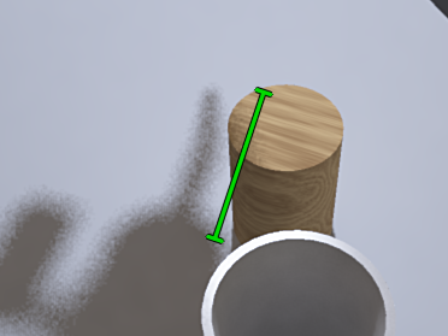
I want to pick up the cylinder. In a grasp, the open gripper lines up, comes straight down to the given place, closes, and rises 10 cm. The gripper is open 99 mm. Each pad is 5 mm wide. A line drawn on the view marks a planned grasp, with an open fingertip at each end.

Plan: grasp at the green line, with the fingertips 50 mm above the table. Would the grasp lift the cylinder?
No
